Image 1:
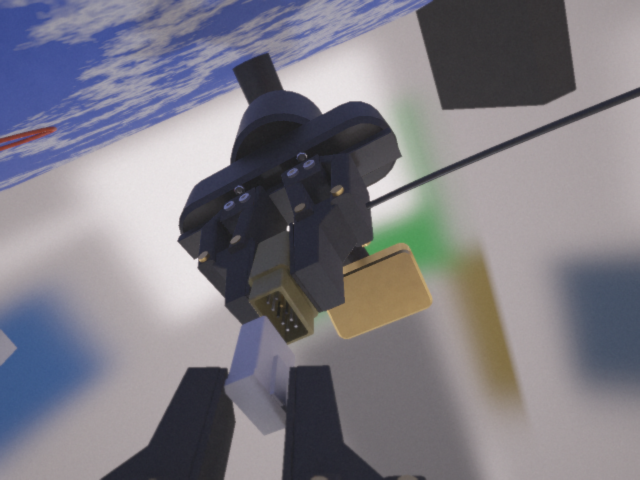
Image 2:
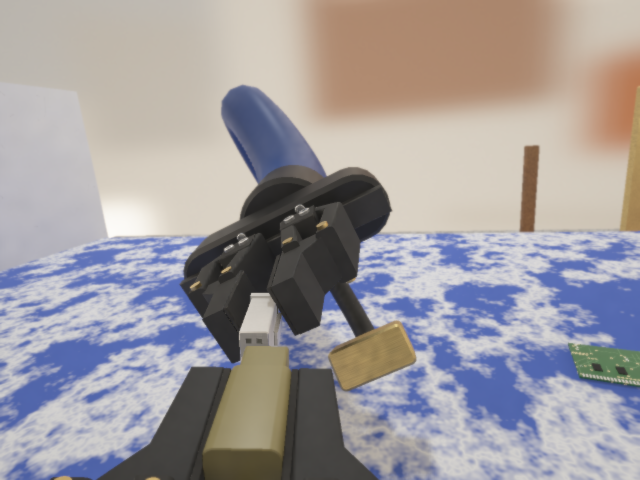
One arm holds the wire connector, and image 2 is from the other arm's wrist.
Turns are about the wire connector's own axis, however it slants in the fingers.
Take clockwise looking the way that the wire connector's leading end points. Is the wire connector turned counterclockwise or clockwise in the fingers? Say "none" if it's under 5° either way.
Counterclockwise
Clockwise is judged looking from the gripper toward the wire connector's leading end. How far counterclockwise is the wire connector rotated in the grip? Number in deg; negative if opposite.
27
